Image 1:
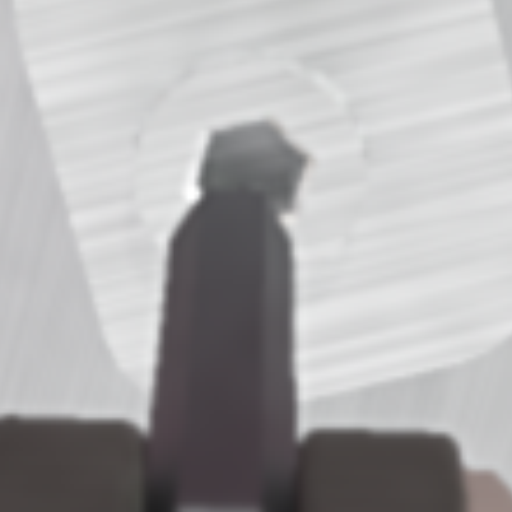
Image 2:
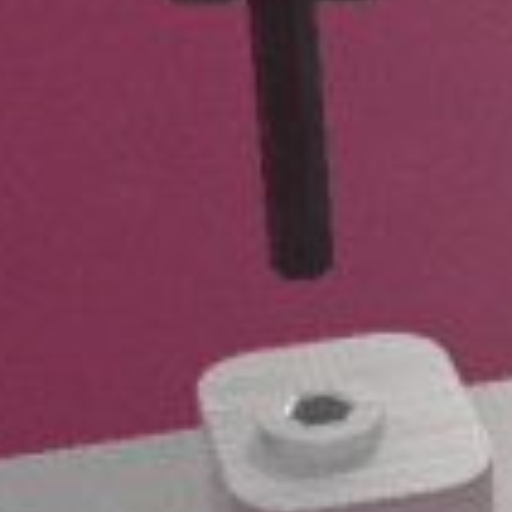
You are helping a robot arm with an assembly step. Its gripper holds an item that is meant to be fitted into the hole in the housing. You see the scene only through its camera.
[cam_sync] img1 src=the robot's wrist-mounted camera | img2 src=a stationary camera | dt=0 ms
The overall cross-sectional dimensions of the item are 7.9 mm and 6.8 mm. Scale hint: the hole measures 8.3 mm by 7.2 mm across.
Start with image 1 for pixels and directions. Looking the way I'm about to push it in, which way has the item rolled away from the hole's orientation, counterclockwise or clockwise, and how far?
Clockwise, 17°.
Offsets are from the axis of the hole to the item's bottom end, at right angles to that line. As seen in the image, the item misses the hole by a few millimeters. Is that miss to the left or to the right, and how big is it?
To the left, 1.1 mm
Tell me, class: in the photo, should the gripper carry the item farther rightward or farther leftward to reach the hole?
It should carry it farther rightward.
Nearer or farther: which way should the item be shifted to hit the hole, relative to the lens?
Farther
